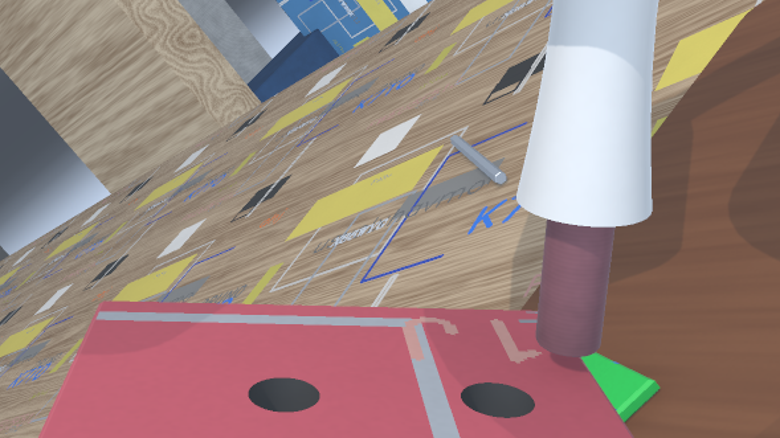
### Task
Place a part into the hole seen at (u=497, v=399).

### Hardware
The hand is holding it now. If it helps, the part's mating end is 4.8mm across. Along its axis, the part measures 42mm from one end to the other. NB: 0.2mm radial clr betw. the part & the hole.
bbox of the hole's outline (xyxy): [460, 382, 534, 417]
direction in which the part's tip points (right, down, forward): [0.01, 0.95, 0.32]
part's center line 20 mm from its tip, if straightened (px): (595, 85)
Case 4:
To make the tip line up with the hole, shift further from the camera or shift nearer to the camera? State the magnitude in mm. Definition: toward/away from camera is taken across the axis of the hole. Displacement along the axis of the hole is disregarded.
nearer, 7.2 mm
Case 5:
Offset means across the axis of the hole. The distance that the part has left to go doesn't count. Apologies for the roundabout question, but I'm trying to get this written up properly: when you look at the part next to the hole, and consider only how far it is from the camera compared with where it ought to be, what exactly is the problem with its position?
It's too far from the camera
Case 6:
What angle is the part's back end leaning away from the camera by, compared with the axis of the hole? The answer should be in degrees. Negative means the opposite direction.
-4
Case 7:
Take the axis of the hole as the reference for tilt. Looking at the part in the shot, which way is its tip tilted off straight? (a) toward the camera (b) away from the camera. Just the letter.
b
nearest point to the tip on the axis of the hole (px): (499, 374)
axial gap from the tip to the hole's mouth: 2.0 mm
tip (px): (567, 342)
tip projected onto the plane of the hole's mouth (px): (564, 366)
